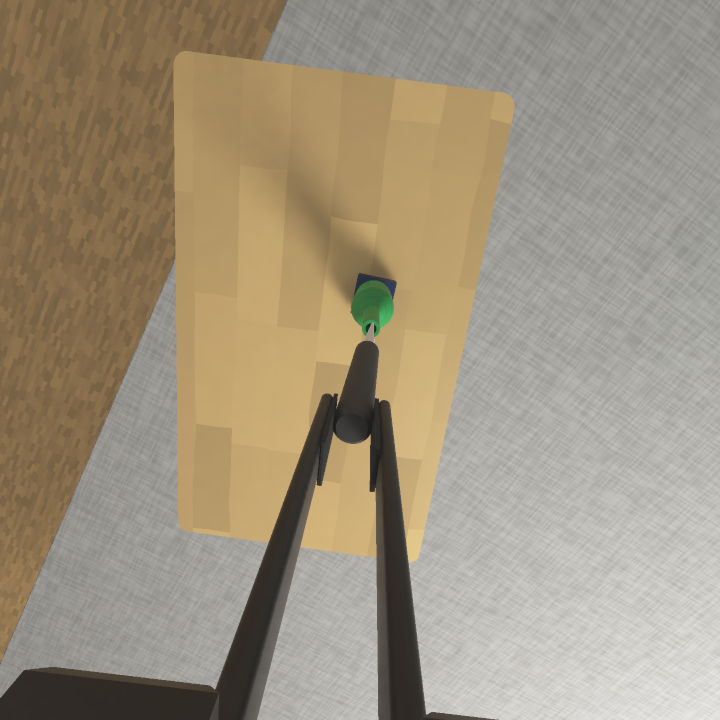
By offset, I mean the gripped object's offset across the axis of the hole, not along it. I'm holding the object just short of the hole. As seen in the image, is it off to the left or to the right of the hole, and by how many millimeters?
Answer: To the right, 1.1 mm
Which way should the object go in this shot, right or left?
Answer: It should go left.
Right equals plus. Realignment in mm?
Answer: -1.1 mm
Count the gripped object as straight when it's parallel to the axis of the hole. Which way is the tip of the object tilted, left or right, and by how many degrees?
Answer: Right, 2 degrees
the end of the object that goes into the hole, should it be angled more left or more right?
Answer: left
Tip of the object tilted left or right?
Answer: Right
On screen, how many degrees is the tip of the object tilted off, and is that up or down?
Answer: 2°, up
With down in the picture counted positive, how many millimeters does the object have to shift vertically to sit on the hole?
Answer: 5.0 mm
